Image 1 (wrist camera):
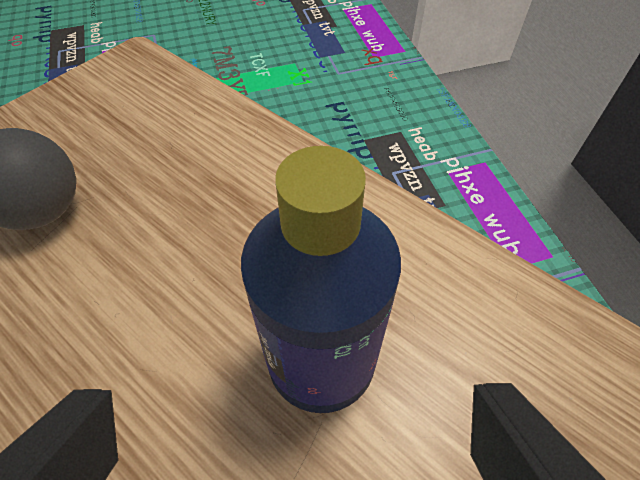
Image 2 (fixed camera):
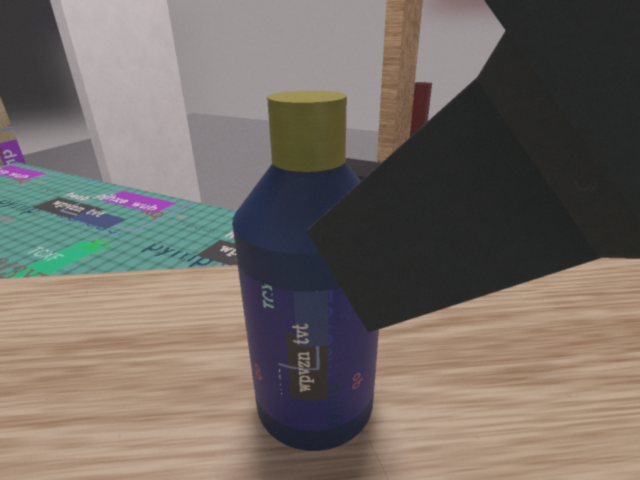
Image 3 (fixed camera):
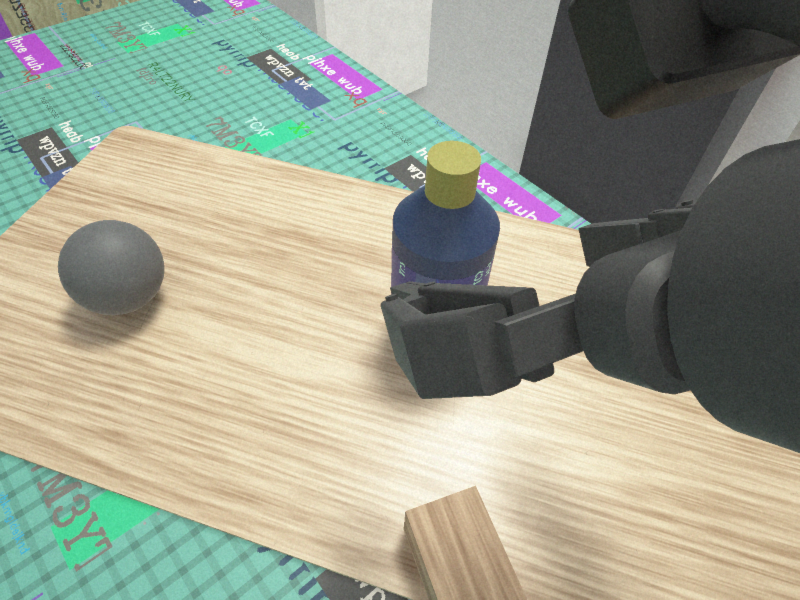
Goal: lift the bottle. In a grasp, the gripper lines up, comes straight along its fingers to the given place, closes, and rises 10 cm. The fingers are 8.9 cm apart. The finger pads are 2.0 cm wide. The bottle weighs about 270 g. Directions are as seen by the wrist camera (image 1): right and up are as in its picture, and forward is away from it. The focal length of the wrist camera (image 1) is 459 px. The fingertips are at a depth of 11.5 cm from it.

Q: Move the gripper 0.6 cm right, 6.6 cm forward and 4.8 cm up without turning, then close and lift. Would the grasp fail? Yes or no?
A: No

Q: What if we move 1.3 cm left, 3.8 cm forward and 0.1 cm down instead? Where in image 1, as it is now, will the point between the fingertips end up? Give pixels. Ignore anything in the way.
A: (260, 380)
